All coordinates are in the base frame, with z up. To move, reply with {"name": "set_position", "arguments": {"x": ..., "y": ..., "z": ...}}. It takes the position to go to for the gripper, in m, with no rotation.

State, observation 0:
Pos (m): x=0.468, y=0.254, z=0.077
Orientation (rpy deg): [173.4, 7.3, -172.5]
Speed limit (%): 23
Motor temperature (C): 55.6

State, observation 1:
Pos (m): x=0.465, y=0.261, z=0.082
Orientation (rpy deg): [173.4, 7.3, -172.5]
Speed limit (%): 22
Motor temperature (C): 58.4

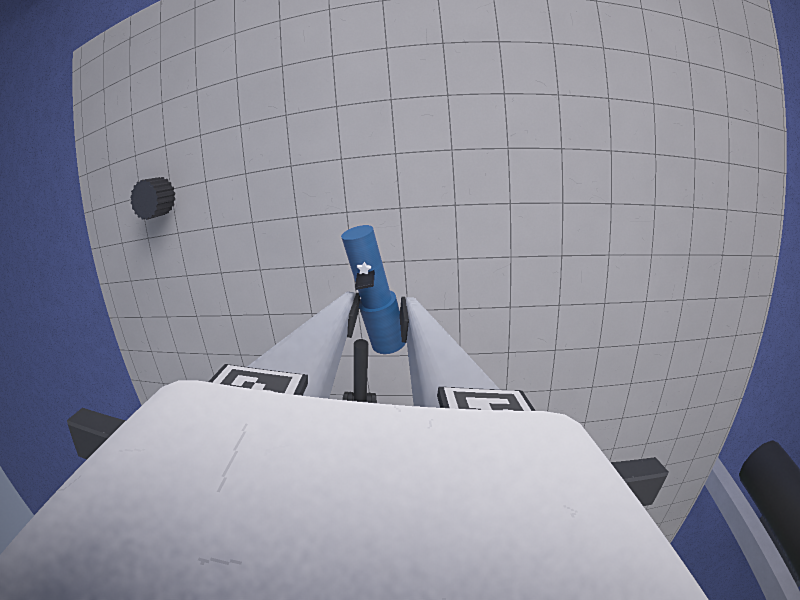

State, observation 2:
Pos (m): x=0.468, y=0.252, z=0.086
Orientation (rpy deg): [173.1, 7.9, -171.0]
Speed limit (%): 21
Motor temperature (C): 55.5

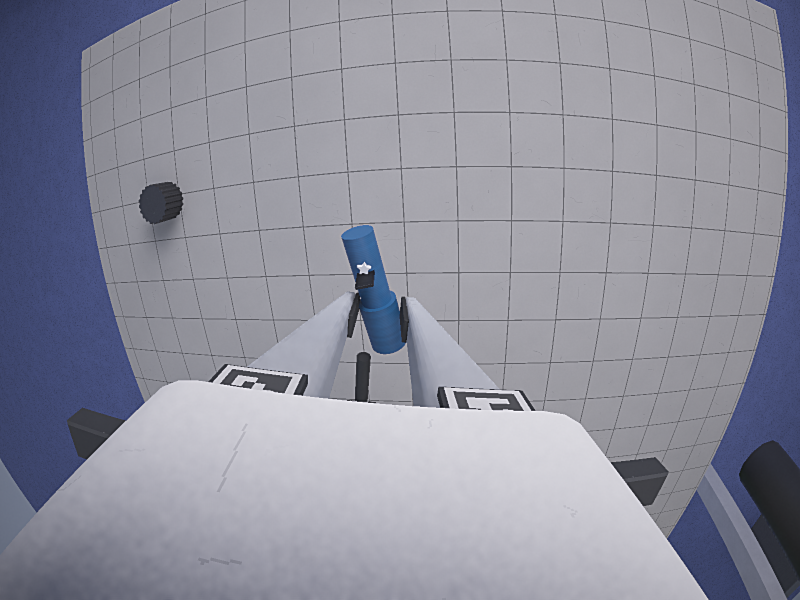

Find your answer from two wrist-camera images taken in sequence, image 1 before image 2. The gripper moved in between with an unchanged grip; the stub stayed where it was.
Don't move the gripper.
{"name": "set_position", "arguments": {"x": 0.468, "y": 0.252, "z": 0.086}}
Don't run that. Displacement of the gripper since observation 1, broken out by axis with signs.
x=0.003, y=-0.009, z=0.004
